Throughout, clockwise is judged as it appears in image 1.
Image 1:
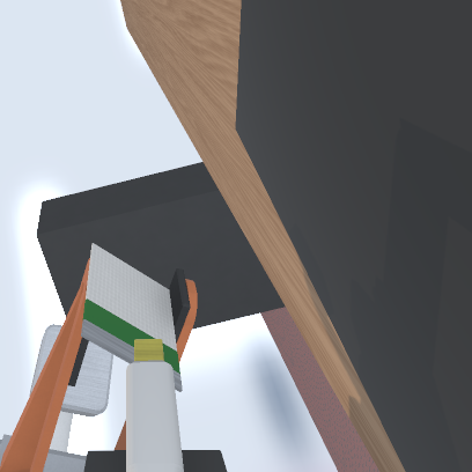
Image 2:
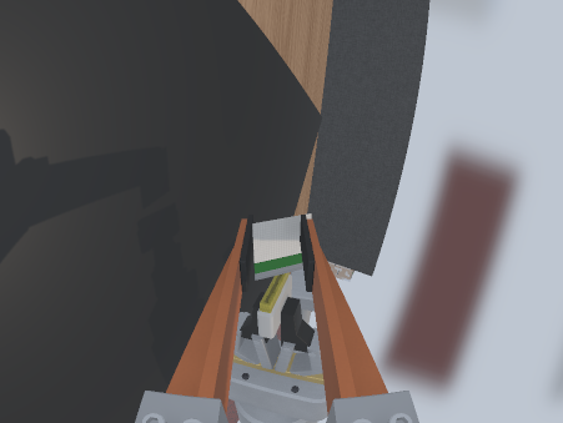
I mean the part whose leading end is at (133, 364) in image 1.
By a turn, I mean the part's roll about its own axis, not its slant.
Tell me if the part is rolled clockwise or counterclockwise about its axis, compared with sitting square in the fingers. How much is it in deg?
clockwise, 22.2°
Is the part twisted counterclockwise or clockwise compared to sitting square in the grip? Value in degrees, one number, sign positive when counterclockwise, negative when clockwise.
-22.2
